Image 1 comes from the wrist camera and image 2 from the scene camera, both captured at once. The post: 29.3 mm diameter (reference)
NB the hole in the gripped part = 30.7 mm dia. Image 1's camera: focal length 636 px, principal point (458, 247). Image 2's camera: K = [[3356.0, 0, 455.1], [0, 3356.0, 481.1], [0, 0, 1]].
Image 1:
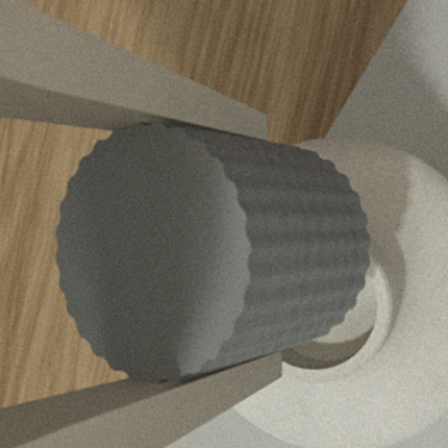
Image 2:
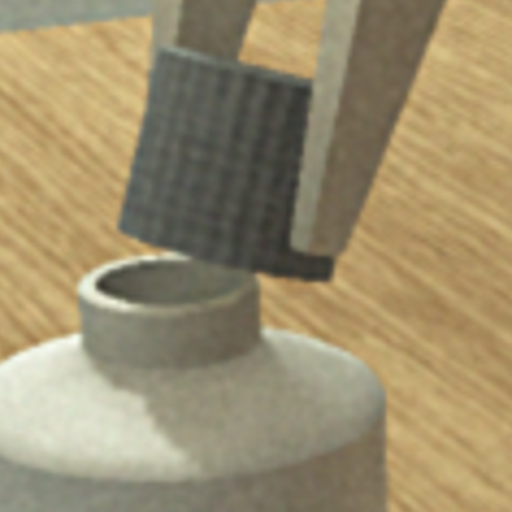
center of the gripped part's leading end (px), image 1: (284, 245)
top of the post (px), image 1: (313, 306)
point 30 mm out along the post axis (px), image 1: (254, 329)
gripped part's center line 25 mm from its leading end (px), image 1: (172, 251)
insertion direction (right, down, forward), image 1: [0.05, -0.02, 1.00]
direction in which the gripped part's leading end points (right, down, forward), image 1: [0.37, -0.04, 0.93]
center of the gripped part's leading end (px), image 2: (224, 254)
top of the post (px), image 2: (169, 281)
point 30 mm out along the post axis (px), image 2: (161, 100)
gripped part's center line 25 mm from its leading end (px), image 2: (261, 100)
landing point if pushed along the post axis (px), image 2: (226, 295)
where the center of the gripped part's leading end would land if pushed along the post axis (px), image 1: (296, 245)
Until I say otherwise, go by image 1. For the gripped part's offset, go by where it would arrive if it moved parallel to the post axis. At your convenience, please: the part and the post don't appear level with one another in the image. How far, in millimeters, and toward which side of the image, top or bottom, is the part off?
Toward the top, 12 mm
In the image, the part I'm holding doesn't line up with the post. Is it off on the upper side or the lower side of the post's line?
upper
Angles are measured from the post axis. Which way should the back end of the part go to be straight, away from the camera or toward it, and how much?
Toward the camera, 19 degrees.
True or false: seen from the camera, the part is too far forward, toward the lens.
False
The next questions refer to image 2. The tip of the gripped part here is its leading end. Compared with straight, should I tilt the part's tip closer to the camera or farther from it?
Farther from the camera.
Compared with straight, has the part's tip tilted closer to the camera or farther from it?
Closer to the camera.
